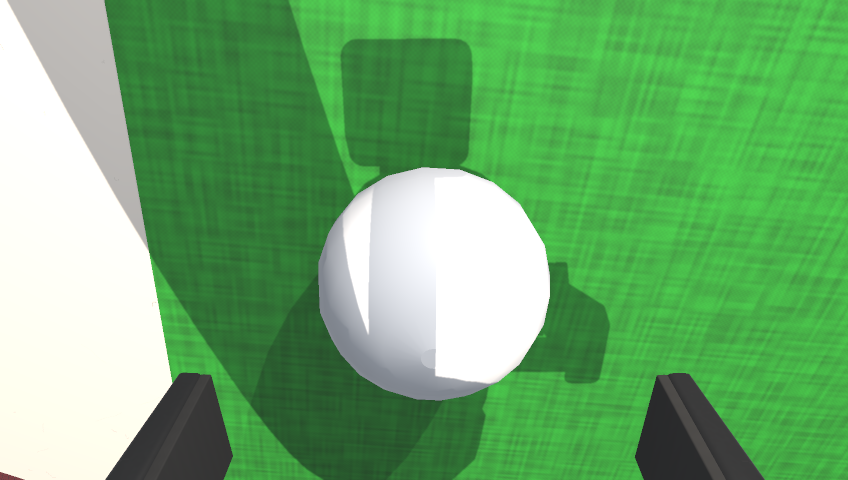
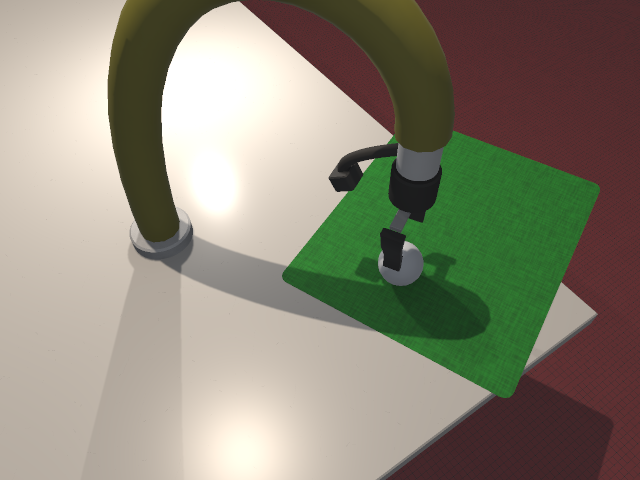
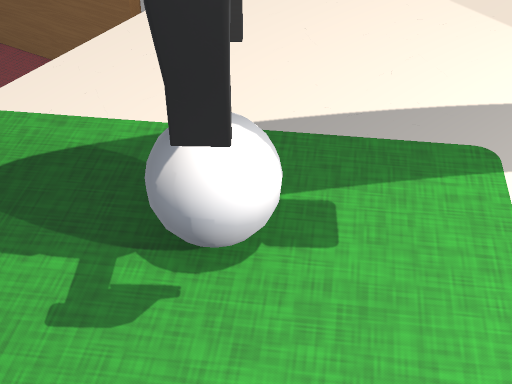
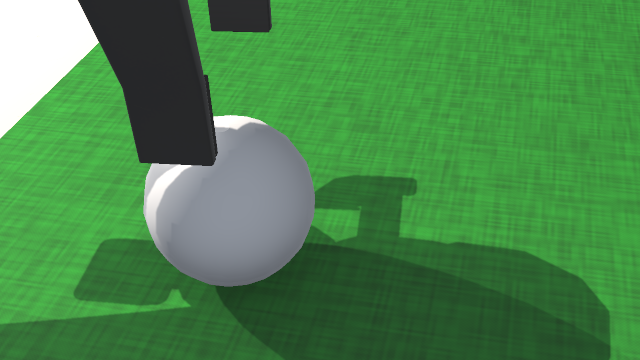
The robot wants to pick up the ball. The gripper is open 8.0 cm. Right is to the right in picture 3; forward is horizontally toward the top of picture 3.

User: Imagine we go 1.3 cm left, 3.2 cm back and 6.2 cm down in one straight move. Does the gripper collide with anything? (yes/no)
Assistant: yes
